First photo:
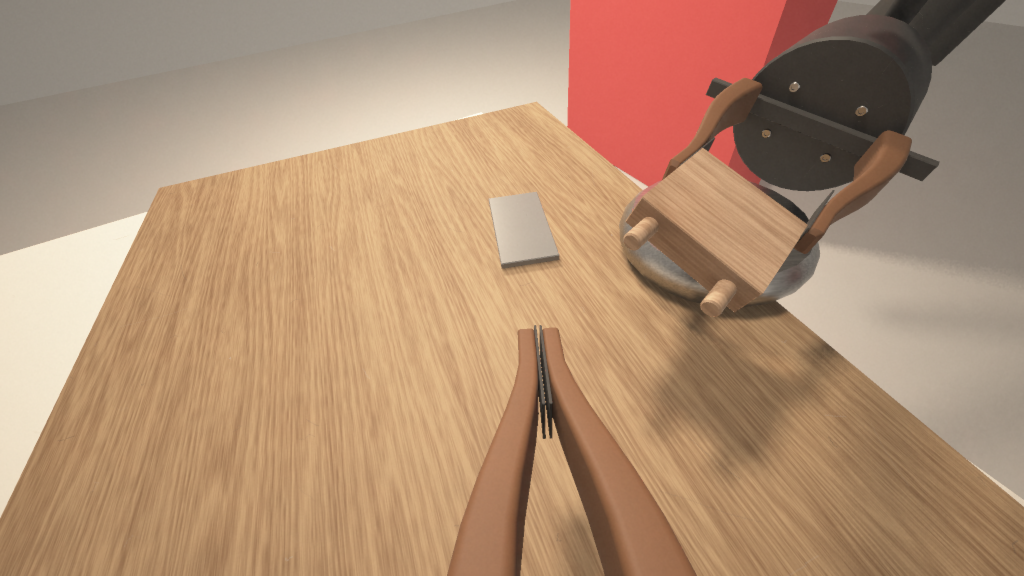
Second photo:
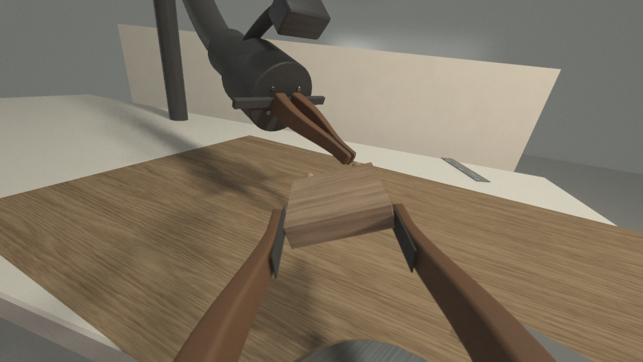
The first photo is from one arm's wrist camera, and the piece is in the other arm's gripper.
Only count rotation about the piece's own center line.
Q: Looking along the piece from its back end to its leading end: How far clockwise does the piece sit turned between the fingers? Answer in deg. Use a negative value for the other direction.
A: -11.6
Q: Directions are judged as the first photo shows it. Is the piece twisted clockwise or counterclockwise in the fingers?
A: clockwise
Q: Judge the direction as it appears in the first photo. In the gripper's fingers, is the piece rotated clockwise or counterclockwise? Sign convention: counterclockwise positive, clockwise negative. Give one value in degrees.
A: -11.6
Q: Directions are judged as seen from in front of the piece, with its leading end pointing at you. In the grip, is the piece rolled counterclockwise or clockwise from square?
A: clockwise
